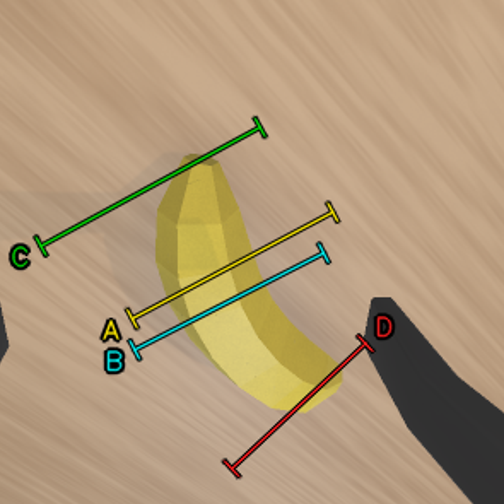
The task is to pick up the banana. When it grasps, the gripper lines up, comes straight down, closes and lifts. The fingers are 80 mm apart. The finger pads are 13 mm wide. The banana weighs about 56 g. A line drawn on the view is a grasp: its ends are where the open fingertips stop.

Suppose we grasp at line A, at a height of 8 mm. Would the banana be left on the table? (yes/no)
no
